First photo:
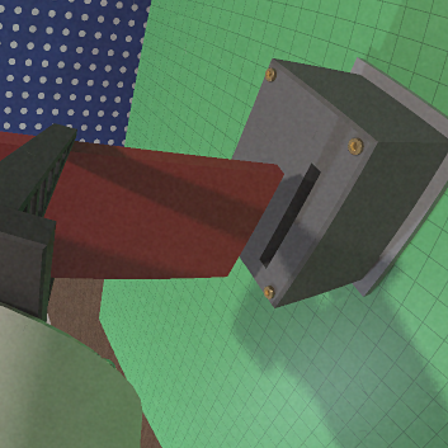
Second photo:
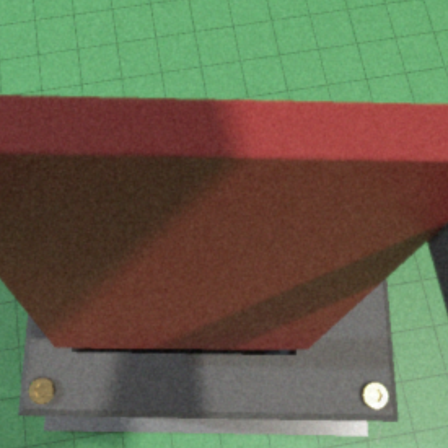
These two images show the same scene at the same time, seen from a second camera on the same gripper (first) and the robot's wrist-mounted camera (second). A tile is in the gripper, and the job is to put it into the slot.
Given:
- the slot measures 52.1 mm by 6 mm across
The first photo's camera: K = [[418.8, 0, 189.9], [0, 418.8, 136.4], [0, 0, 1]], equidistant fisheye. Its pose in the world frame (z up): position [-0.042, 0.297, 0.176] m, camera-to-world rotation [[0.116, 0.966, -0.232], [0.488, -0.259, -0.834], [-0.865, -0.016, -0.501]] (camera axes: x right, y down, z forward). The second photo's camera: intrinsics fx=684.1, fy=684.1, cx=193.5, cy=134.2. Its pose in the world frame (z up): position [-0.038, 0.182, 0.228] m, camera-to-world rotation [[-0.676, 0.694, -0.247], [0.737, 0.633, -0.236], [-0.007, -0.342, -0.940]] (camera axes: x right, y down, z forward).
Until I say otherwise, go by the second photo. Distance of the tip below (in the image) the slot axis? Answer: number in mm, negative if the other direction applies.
0

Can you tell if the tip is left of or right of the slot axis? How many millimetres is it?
0 mm

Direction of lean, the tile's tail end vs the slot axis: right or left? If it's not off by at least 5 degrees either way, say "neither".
neither

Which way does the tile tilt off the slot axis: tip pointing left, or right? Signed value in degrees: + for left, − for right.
+3

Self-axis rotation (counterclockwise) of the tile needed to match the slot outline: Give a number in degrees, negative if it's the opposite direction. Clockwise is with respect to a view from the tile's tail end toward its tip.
-1

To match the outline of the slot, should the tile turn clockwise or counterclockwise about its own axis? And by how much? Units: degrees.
Clockwise, 1 degree

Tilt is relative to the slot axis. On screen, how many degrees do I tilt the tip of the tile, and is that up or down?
7°, up

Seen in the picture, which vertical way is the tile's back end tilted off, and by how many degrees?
Up, 7°
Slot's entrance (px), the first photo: (287, 220)
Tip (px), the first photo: (251, 225)
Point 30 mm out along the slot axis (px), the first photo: (226, 228)
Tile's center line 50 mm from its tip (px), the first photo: (120, 220)
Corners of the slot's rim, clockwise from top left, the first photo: (311, 162), (320, 172), (266, 269), (259, 259)
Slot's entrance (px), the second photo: (184, 340)
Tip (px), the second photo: (182, 334)
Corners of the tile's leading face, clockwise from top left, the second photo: (57, 320), (305, 322), (307, 349), (55, 348)
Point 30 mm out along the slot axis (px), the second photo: (181, 331)
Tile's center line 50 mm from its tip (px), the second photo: (191, 267)
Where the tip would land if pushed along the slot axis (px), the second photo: (184, 340)
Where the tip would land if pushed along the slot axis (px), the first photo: (287, 220)

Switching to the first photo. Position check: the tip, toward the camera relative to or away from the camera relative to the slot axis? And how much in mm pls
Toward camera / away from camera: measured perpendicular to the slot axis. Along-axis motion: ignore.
0 mm

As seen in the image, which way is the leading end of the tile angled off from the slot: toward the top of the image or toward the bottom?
bottom

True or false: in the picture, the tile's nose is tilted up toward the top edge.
False
